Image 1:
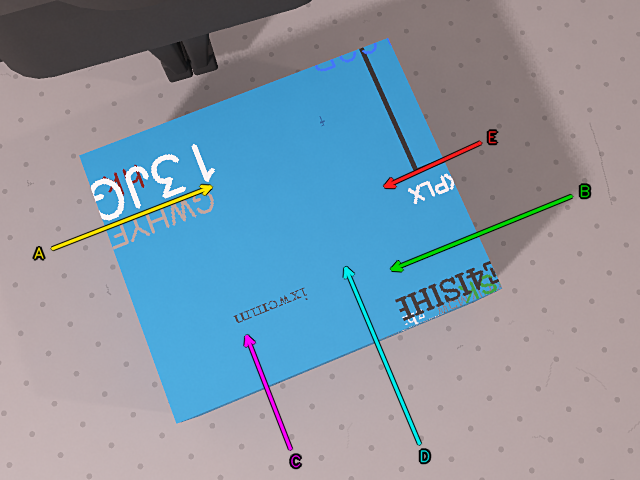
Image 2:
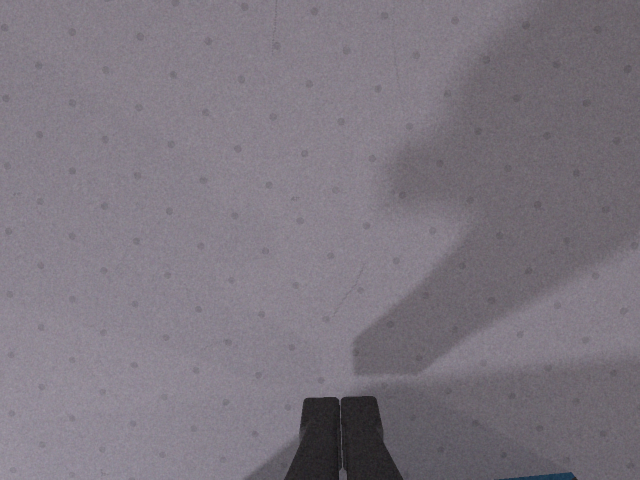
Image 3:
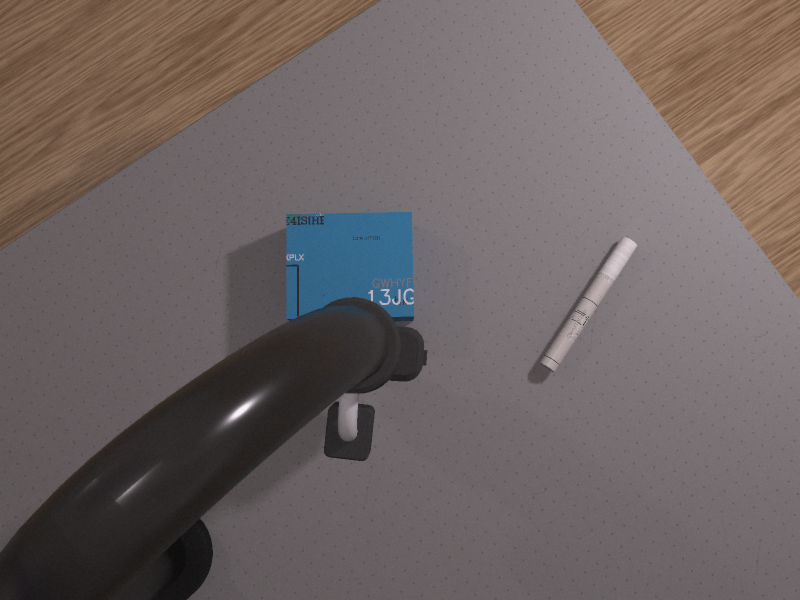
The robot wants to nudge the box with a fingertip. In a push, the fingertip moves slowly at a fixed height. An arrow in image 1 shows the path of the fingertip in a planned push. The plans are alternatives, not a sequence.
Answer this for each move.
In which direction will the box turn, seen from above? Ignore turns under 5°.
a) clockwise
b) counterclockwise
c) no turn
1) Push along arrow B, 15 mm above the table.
a
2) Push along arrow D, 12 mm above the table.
b
